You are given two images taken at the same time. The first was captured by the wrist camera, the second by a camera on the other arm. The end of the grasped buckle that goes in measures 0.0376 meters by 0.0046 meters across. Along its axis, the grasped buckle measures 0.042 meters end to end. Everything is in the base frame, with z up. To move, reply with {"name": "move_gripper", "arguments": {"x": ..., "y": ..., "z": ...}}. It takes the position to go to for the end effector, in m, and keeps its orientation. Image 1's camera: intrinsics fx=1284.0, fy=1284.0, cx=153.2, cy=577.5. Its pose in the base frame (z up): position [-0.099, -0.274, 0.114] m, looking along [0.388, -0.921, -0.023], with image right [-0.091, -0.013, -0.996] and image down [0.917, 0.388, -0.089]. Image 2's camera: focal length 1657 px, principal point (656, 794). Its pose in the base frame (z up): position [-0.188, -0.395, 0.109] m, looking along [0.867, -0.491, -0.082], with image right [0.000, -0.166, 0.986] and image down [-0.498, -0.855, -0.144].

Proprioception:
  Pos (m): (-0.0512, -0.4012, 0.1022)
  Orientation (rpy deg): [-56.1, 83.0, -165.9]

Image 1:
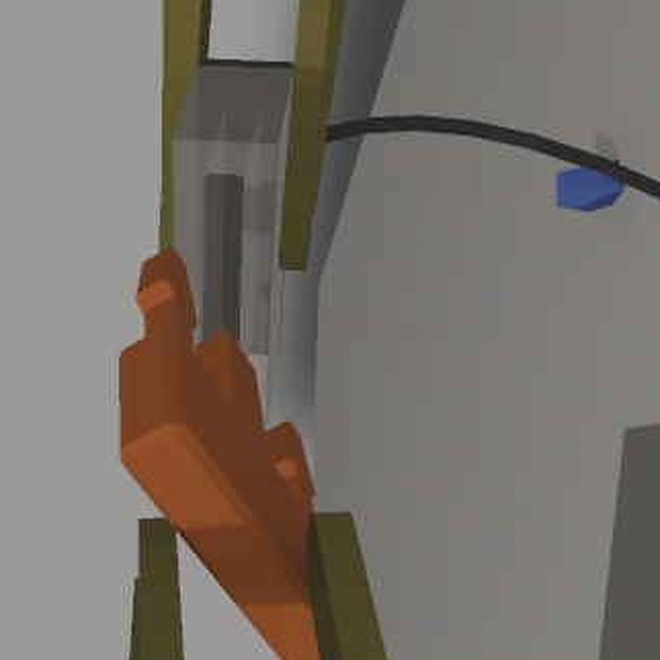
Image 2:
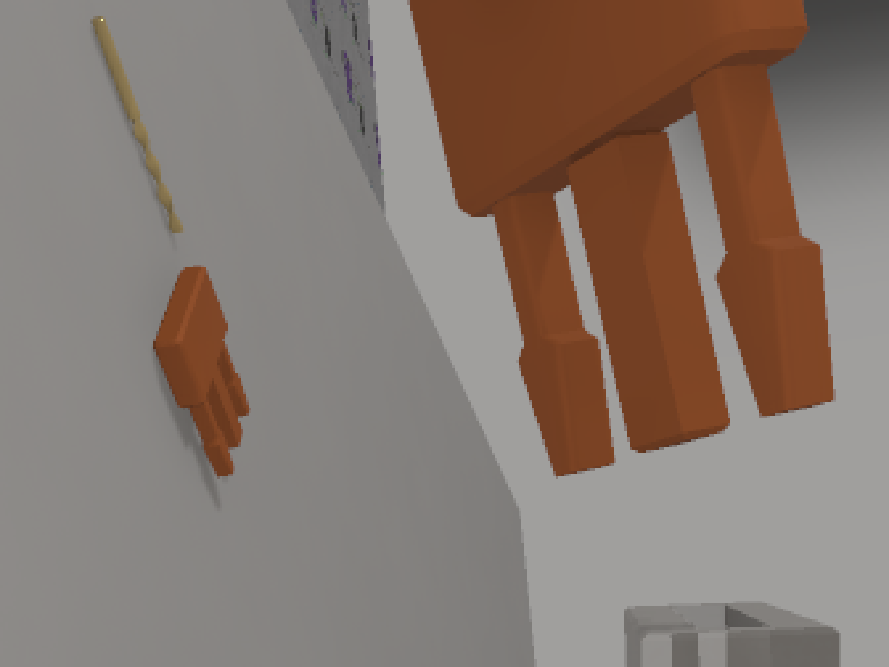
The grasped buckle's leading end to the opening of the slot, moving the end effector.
{"name": "move_gripper", "arguments": {"x": -0.0549, "y": -0.4144, "z": 0.1026}}
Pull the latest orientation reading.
[-56.1, 83.0, -165.9]
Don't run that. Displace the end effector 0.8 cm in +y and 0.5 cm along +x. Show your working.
Now at (-0.0512, -0.4012, 0.1022)
Move by (0.0050, 0.0080, 0.0000)
x: -0.0512 + 0.0050 = -0.0462
y: -0.4012 + 0.0080 = -0.3932
z: 0.1022 + 0.0000 = 0.1022
Answer: {"name": "move_gripper", "arguments": {"x": -0.0462, "y": -0.3932, "z": 0.1022}}
